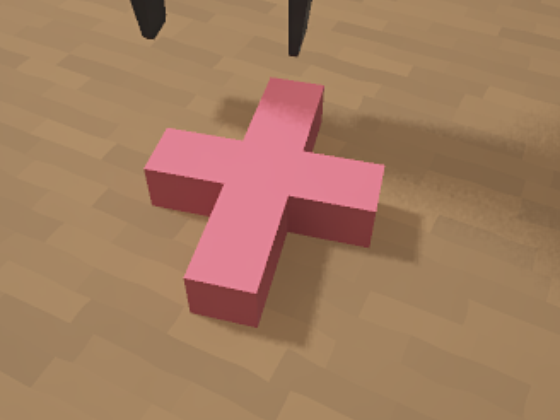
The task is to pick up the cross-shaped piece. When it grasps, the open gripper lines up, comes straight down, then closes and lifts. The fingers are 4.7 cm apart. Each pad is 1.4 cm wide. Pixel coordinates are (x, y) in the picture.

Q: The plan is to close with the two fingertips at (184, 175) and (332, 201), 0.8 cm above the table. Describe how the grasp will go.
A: A finger hits the cross-shaped piece on the way in.
